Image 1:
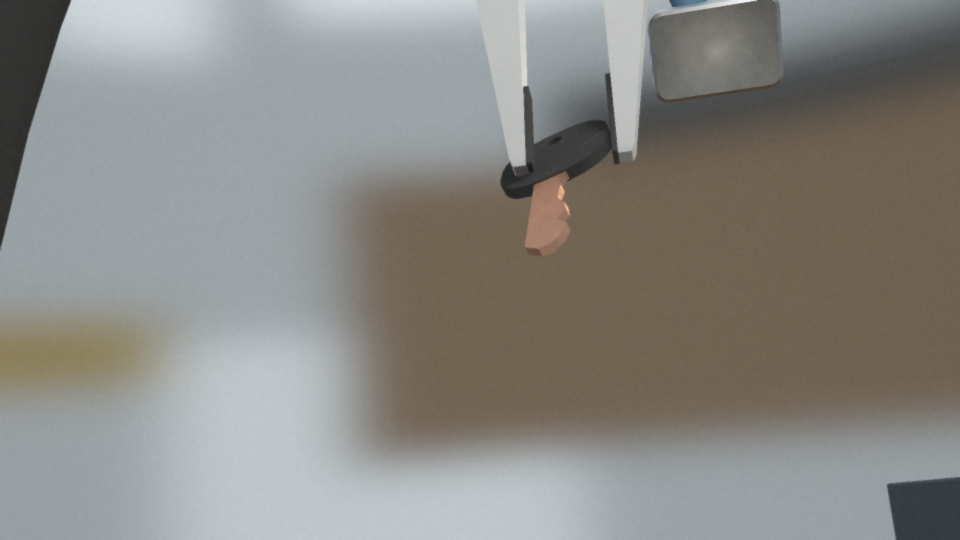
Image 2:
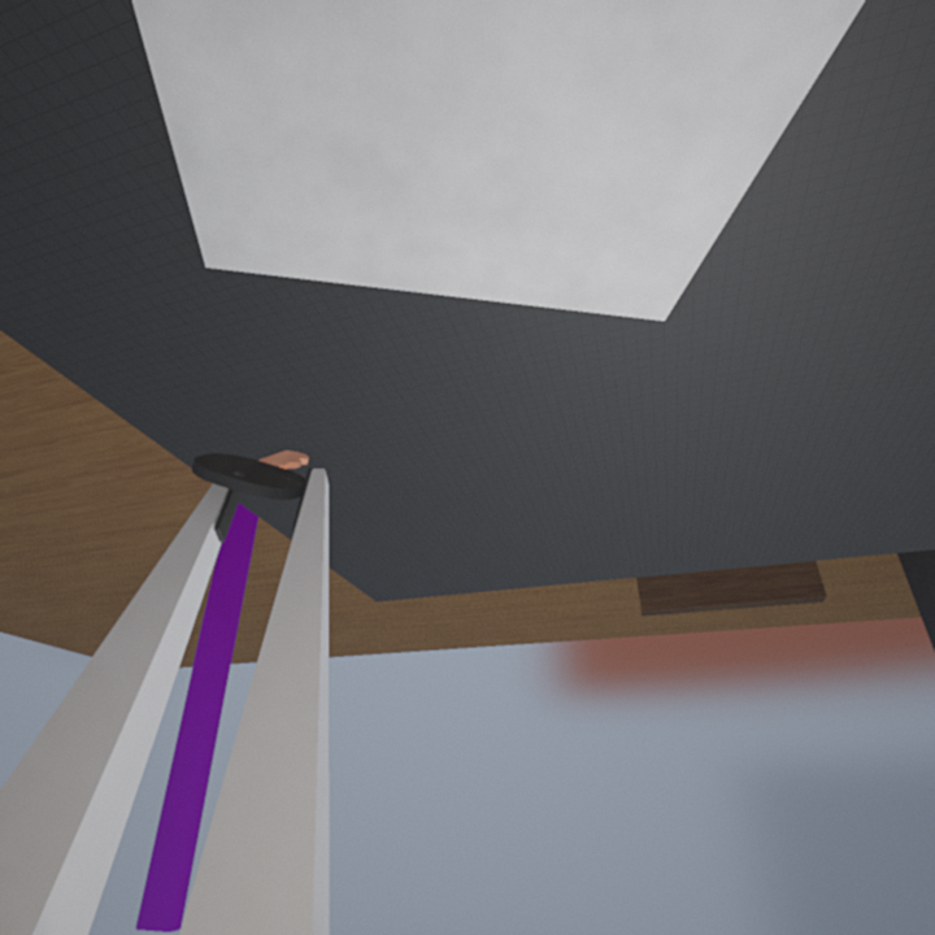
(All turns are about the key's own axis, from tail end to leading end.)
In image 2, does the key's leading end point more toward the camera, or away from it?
Away

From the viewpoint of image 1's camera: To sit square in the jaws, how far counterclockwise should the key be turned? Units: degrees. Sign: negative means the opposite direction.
-17
